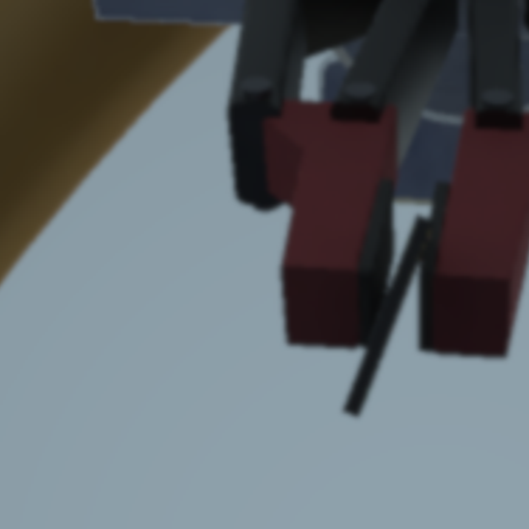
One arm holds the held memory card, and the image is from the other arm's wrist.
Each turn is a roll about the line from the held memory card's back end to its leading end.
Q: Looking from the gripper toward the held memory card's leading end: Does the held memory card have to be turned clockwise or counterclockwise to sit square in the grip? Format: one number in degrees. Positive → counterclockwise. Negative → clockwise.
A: -18

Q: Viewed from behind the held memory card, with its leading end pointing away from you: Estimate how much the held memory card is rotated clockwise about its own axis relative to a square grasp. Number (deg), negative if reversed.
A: -18
